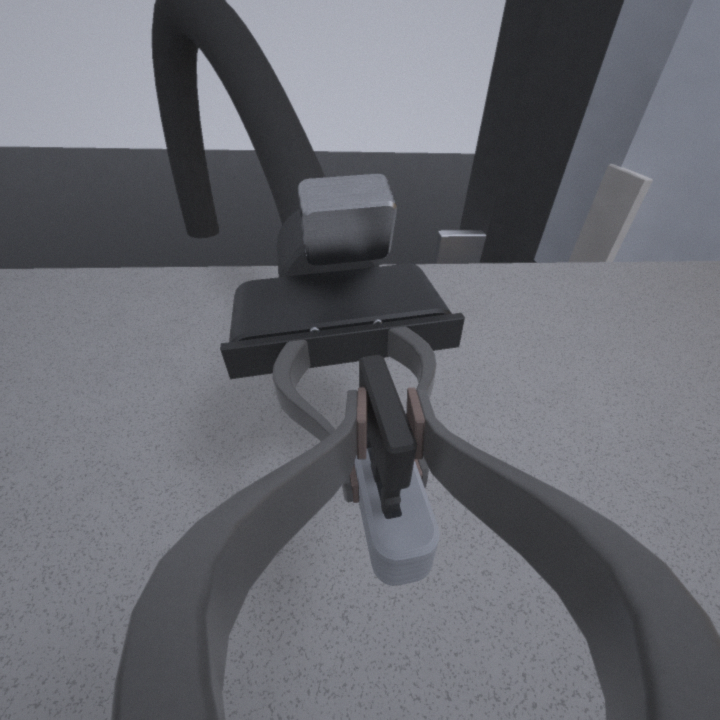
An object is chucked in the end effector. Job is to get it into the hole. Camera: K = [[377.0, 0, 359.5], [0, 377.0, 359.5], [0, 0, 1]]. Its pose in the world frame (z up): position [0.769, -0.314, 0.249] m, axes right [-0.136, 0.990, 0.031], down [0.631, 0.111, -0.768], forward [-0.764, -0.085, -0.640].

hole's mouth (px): [382, 473]
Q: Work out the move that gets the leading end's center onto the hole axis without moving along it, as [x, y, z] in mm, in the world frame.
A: [-0.5, 0.8, 0.0]
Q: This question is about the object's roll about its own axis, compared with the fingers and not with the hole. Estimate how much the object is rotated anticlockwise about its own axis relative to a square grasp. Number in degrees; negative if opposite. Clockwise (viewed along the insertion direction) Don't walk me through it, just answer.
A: 13
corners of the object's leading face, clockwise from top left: [363, 441], [376, 439], [398, 511], [383, 514]
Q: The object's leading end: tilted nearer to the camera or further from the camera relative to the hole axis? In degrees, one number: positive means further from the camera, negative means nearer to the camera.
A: 2
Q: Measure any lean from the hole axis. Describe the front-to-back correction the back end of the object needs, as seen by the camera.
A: Leaning away from the camera
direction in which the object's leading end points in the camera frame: [0.00, 0.74, 0.67]
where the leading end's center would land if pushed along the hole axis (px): [379, 474]
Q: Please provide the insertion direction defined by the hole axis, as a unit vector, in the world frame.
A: [-0.02, 0.05, -1.00]
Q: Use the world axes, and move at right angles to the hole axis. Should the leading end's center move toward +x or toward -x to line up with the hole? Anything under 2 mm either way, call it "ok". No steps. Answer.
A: ok
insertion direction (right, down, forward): [0.02, 0.76, 0.65]
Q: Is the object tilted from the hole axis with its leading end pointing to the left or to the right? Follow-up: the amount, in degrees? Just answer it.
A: 1 deg left
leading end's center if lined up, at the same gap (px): [382, 472]
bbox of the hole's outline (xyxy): [364, 435, 403, 519]
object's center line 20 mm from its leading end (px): [382, 439]
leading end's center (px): [379, 473]
